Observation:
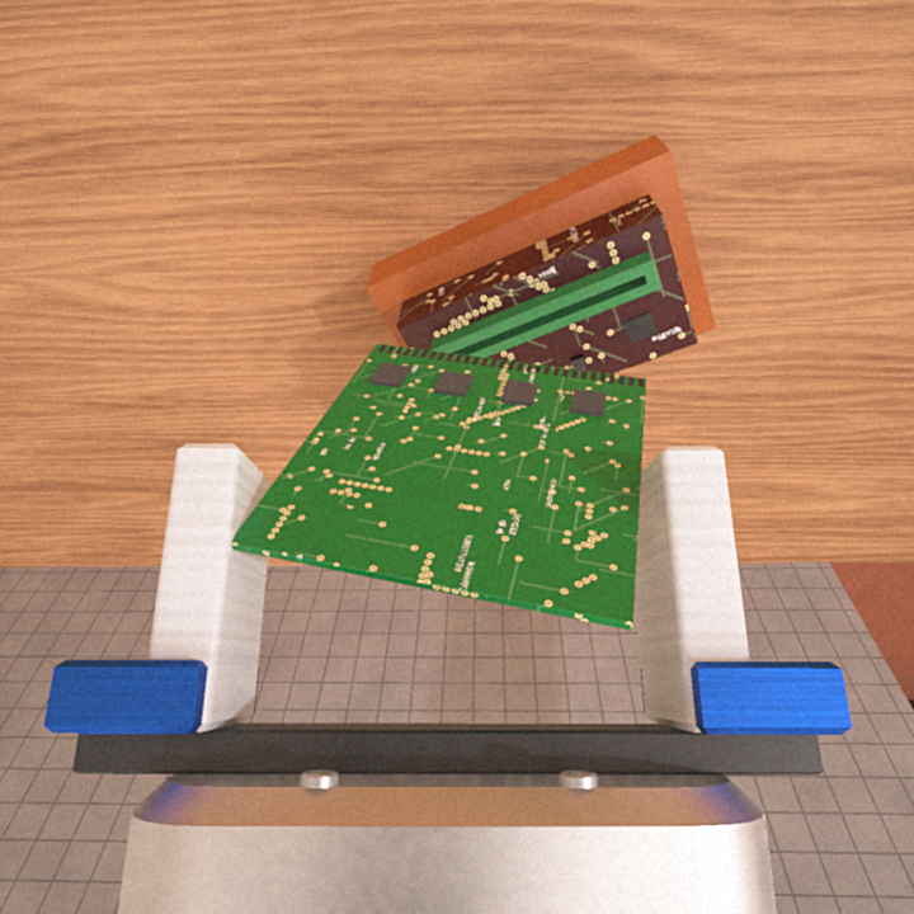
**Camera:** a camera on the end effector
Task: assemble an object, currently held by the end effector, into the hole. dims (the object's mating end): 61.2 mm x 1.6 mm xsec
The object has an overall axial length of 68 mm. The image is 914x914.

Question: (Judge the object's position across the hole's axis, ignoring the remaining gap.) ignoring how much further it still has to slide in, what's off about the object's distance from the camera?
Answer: it's too close
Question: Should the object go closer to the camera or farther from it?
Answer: Farther
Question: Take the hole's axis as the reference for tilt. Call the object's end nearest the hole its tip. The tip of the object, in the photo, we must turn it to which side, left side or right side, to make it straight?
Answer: left
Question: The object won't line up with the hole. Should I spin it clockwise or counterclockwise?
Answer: Spin it 26° counterclockwise.
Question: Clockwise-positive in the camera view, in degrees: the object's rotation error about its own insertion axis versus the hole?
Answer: 26°
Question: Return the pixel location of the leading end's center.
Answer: (506, 363)
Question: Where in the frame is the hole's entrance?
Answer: (541, 321)
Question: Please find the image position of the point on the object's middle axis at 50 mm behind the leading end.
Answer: (449, 506)
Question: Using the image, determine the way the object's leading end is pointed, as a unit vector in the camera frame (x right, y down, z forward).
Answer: [0.25, -0.59, 0.77]
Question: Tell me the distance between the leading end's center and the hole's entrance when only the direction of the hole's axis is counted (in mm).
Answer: 47.8 mm
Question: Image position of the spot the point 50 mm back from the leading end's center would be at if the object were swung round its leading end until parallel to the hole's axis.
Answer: (514, 511)
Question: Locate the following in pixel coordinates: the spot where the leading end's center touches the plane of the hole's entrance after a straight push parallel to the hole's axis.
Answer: (502, 280)
